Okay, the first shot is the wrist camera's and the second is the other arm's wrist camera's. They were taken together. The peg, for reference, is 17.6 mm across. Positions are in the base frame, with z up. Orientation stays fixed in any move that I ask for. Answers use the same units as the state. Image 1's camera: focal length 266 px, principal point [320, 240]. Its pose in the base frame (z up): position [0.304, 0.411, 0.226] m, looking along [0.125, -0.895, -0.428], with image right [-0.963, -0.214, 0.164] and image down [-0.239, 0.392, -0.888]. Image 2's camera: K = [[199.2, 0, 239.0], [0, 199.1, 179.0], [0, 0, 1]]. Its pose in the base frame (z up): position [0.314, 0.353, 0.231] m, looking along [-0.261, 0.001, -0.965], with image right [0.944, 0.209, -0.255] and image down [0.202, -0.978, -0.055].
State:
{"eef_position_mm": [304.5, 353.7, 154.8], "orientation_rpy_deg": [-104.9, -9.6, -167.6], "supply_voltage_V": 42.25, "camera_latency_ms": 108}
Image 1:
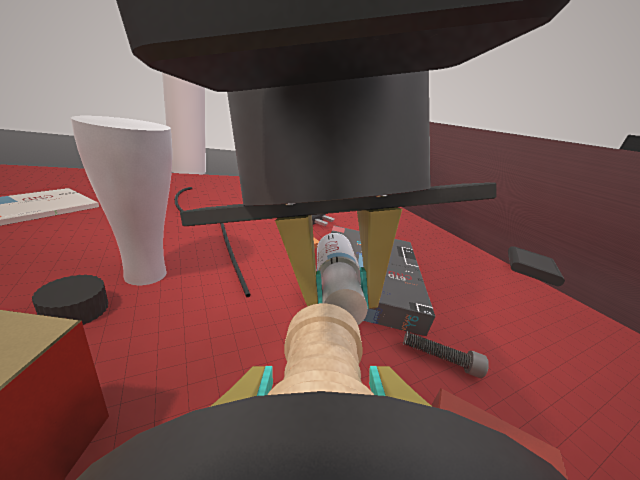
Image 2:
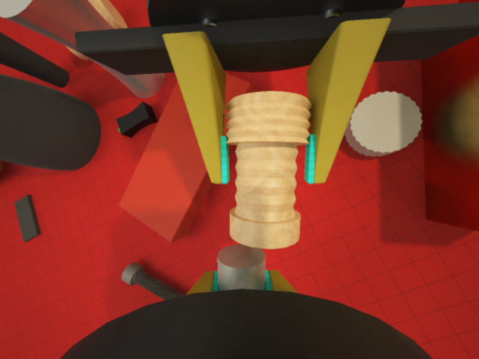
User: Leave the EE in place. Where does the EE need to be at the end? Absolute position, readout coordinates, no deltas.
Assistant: [304.5, 353.7, 154.8]
